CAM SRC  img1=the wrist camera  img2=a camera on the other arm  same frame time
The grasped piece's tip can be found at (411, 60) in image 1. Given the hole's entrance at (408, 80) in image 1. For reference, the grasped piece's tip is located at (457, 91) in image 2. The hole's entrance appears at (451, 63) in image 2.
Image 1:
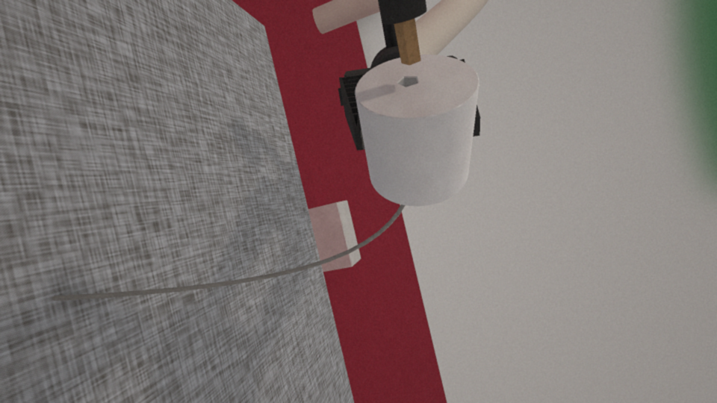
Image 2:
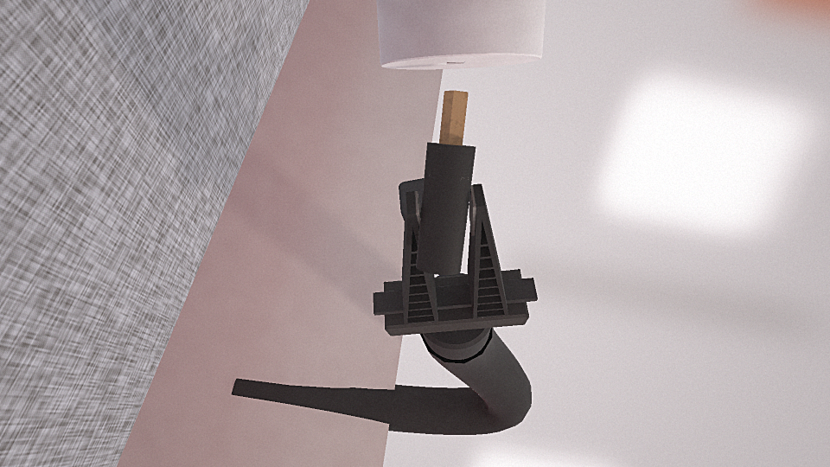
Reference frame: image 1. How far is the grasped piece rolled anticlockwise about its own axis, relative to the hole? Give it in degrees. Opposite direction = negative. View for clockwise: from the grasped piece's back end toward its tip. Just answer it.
-1

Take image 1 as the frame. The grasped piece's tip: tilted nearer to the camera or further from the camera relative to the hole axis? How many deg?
5 deg nearer

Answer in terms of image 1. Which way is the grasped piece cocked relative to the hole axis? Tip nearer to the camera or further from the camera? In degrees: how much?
5 deg nearer

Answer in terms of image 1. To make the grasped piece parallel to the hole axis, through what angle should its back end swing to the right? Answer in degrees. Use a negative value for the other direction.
7

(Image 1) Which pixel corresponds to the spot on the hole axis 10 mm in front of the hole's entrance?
(407, 59)

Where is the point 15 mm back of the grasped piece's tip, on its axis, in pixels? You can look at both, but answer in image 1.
(405, 24)

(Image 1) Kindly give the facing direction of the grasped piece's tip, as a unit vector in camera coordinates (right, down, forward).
[0.27, 0.71, 0.65]

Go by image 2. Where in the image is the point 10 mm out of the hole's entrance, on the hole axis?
(451, 94)

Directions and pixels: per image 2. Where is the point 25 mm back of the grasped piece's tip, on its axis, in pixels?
(449, 163)

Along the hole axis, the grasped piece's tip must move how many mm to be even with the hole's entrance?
9.3 mm

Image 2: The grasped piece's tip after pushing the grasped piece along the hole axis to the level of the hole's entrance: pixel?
(457, 63)

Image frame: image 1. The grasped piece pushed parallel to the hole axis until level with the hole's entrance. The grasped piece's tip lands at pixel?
(412, 80)

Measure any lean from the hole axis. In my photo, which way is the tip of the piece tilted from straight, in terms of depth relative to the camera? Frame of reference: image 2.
Away from the camera

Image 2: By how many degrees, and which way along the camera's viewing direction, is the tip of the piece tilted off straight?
6° away from the camera
